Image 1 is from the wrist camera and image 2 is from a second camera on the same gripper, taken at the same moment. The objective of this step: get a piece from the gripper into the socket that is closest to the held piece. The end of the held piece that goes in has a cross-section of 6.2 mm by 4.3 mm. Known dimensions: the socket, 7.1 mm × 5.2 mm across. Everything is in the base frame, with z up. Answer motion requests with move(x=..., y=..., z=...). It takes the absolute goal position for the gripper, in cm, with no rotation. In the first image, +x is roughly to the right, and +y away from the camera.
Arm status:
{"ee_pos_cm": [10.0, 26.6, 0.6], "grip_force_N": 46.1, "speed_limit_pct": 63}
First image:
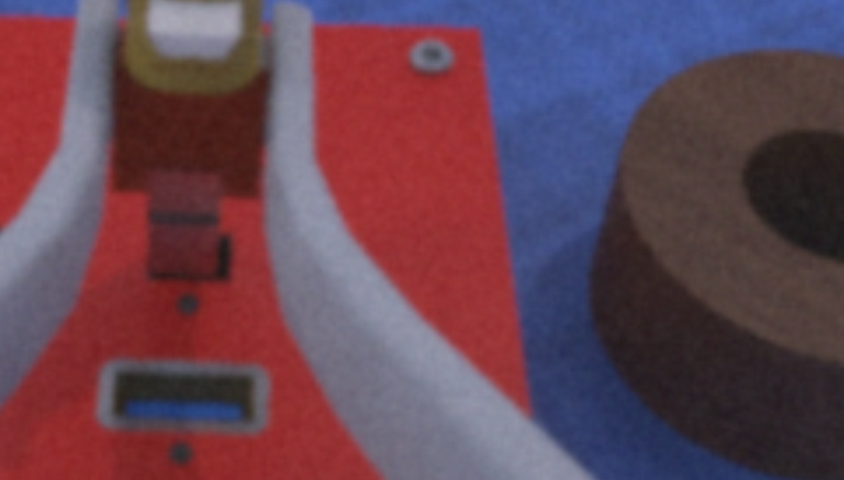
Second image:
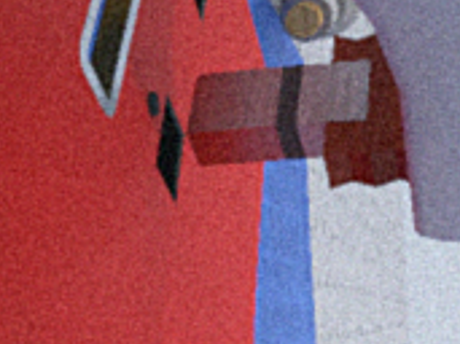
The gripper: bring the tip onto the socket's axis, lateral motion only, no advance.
move(x=10.1, y=26.8, z=0.6)
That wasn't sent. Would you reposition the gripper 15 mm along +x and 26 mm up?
move(x=11.5, y=26.6, z=3.2)
